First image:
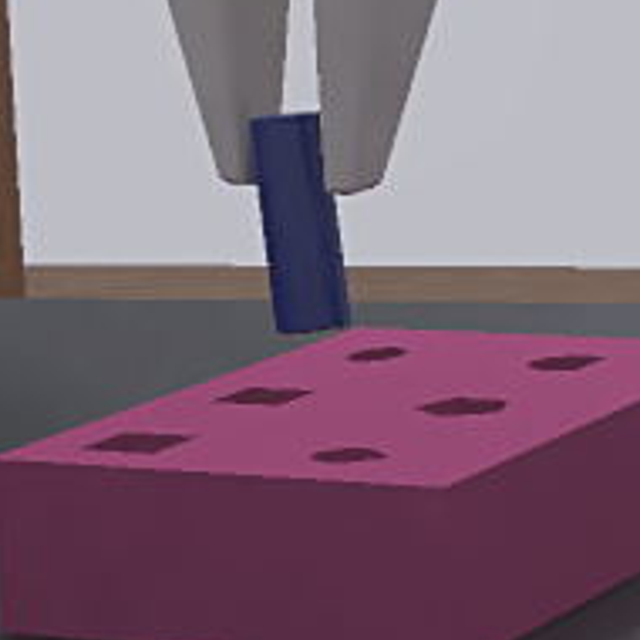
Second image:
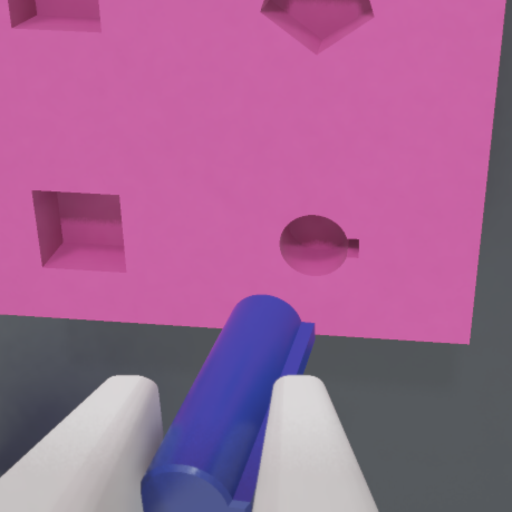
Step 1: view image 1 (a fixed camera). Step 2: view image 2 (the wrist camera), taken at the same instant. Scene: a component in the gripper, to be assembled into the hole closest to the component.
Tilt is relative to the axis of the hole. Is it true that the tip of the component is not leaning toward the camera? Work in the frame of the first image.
No
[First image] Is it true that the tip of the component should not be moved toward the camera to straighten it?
Yes
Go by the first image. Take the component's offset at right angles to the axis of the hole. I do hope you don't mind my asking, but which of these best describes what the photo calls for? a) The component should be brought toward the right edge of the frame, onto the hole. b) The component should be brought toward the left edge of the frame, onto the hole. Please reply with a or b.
a
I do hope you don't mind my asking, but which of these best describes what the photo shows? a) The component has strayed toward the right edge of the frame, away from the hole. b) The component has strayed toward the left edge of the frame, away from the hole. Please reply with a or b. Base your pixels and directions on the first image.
b
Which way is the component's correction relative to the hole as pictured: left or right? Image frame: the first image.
Right
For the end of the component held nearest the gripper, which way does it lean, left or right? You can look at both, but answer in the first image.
left
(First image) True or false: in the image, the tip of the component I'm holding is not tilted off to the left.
True
